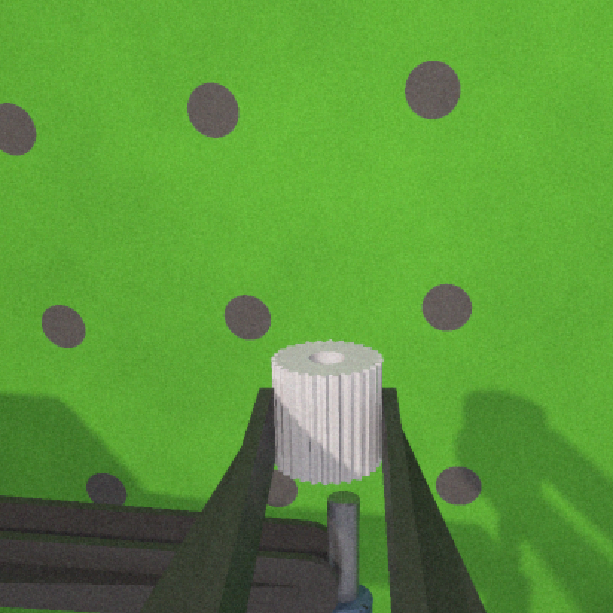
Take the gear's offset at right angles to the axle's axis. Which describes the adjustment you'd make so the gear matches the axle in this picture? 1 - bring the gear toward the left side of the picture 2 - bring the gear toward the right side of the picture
2

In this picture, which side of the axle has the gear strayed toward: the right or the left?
It has strayed toward the left.
